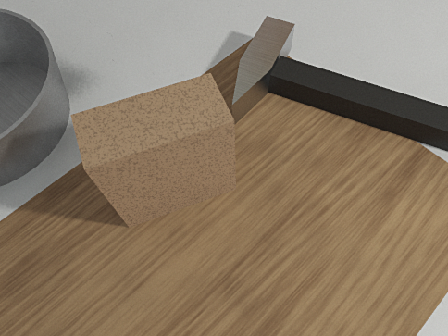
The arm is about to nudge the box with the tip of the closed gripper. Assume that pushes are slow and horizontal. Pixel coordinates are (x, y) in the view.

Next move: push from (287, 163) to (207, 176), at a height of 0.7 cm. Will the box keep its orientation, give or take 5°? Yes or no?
Yes

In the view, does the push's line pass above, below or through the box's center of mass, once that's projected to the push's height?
Through it

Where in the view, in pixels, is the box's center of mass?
(166, 157)

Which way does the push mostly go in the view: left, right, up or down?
left
